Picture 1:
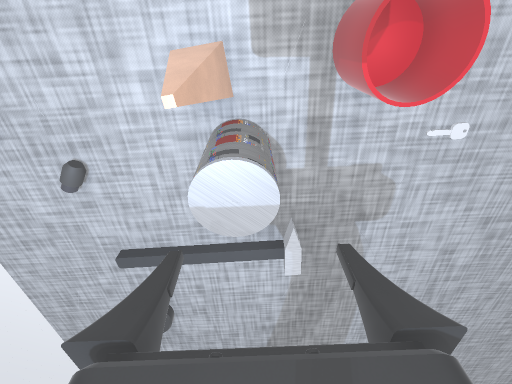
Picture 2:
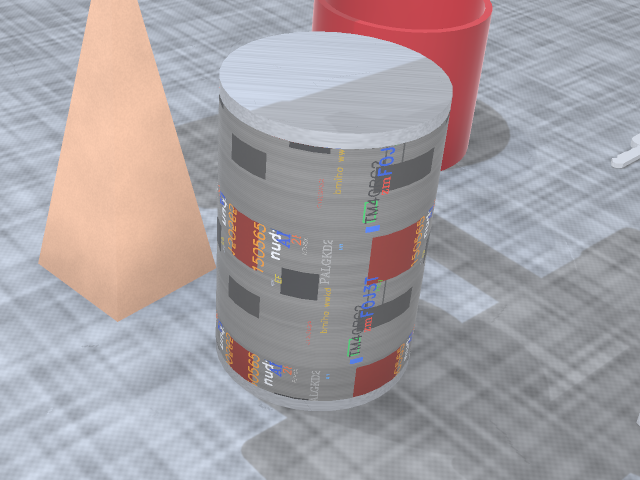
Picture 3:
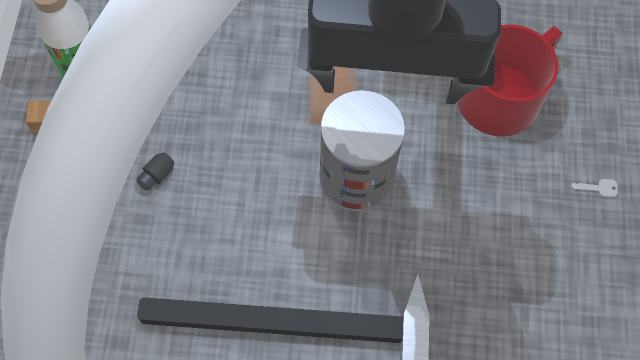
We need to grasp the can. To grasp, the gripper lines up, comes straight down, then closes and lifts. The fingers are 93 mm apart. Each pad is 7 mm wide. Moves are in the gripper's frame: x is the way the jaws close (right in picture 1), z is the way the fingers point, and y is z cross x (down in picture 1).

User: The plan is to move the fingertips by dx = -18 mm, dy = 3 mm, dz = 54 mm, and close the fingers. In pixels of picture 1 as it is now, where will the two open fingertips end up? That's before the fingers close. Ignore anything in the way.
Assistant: [177, 207] and [294, 202]

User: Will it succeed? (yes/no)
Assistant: no
